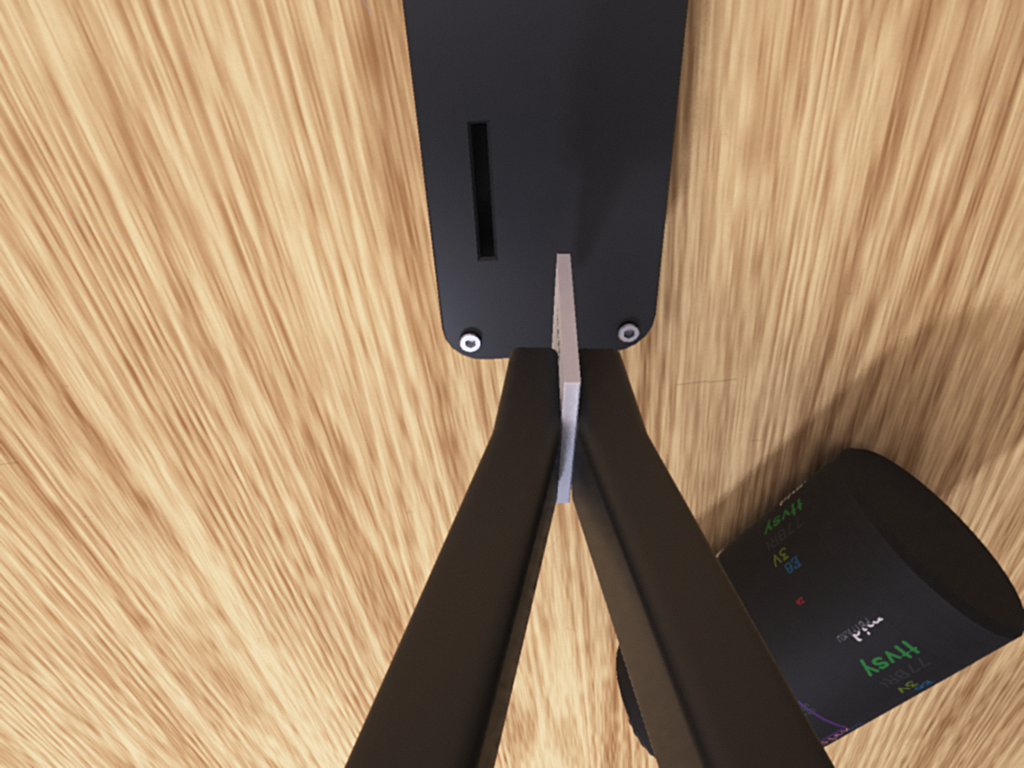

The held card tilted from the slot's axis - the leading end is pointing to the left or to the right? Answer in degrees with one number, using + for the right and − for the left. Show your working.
Leading end at (559, 313)
30 mm back along its center line: (566, 438)
If it were straight, that would be at (582, 428)
The difference has a component of 17.1 px to the left
At about 7.17 px/mm, that's 17.1 / 7.17 = 2.4 mm
Its tail end leans asin(2.4 / 30) = 5° that way, so its leading end points to the right
Answer: 5
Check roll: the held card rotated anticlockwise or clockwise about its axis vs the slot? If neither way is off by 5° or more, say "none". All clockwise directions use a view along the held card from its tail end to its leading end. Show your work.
Across its leading end, its midline runs from (553, 313) to (565, 314)
Matched to the slot, that would run from (553, 314) to (565, 313)
So it's rolled about 2° clockwise
Answer: none
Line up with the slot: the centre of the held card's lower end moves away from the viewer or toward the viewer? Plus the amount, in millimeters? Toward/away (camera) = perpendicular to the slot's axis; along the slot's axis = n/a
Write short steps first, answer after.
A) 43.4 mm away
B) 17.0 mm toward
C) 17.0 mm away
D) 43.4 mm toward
Leading end at (559, 313), slot at (483, 195)
Gap along the axis ≈ 15.0 mm
Pushed straight in, it lands at (551, 272)
Its miss has a component of 85.4 px away from the viewer
Scale that way ≈ 5.02 px/mm
Offset = 85.4 / 5.02 = 17.0 mm
Answer: B
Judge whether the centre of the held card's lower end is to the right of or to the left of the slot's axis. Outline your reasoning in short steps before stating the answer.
Leading end at (559, 313), slot at (483, 195)
Gap along the axis ≈ 15.0 mm
Pushed straight in, it lands at (551, 272)
Its miss has a component of 57.0 px to the right
Scale that way ≈ 5.46 px/mm
Offset = 57.0 / 5.46 = 10.4 mm
Answer: right
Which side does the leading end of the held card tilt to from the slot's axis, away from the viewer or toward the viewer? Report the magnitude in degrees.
toward, 3°
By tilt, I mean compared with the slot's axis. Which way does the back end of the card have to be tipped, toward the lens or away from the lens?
Toward the lens
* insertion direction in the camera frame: [-0.05, -0.61, 0.79]
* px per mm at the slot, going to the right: 5.7
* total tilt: 5°
